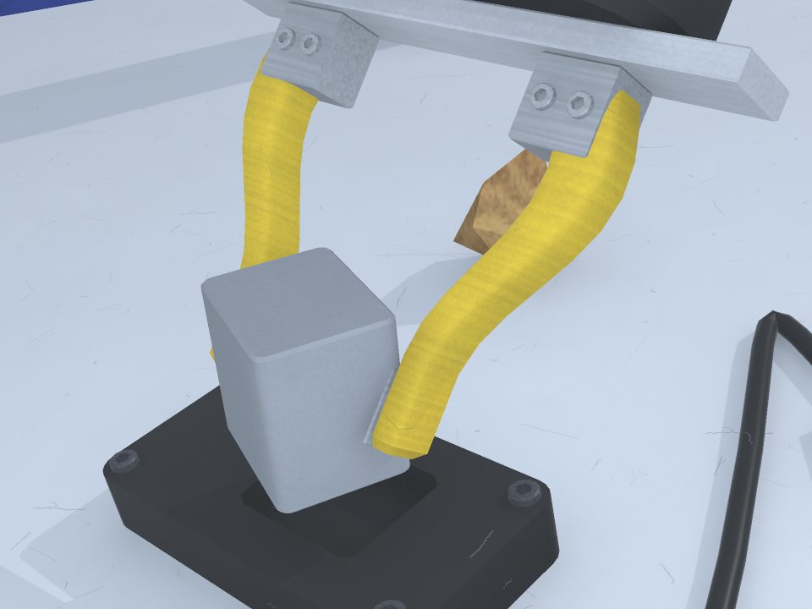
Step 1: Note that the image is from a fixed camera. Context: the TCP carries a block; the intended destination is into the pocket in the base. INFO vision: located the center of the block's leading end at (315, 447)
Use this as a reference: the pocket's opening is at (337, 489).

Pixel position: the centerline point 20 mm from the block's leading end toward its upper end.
(303, 364)
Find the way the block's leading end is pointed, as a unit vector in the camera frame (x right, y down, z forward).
[0.08, 0.86, 0.50]
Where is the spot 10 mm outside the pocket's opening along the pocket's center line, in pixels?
(327, 452)
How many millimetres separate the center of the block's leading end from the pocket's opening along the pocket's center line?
15.0 mm
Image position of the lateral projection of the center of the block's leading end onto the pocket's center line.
(322, 433)
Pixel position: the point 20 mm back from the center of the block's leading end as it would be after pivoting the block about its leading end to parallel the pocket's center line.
(293, 365)
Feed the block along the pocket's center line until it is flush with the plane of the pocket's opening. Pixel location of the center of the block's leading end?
(331, 503)
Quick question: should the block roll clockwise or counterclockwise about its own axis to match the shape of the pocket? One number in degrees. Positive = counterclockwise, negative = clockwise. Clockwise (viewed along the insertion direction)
21
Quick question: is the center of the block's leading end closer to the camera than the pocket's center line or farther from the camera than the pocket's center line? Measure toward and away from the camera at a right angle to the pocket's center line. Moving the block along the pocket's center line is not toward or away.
closer
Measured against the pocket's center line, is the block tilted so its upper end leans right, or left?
right
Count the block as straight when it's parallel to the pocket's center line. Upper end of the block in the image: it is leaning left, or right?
right
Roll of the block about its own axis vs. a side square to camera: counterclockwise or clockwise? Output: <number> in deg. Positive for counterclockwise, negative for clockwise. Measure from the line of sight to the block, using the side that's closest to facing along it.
16
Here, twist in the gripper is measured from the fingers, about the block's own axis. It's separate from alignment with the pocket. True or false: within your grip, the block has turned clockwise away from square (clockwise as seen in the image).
True
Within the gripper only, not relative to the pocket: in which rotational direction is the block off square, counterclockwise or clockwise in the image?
Clockwise
